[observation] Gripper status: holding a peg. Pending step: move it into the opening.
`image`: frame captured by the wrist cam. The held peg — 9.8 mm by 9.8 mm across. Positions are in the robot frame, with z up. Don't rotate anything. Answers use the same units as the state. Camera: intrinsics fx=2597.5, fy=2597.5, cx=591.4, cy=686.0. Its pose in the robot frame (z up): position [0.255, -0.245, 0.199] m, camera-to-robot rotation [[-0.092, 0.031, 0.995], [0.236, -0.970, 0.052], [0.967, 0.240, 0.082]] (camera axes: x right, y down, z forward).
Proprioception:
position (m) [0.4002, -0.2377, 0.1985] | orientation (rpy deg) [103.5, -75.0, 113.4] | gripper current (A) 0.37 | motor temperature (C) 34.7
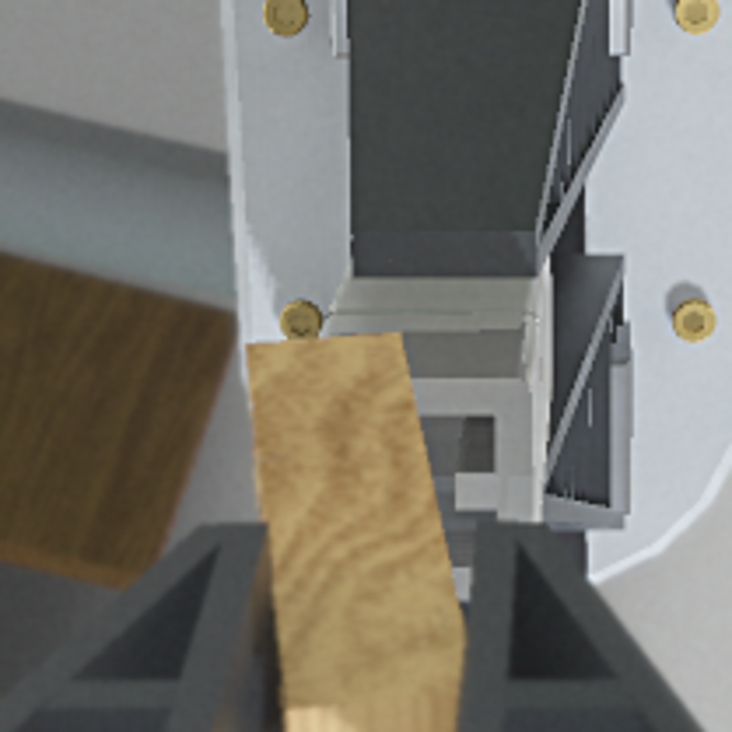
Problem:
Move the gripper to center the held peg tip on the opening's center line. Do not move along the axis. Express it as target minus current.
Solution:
[0.0035, -0.0074, 0.0070]
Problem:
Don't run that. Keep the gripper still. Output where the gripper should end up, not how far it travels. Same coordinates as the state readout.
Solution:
[0.4002, -0.2377, 0.1985]
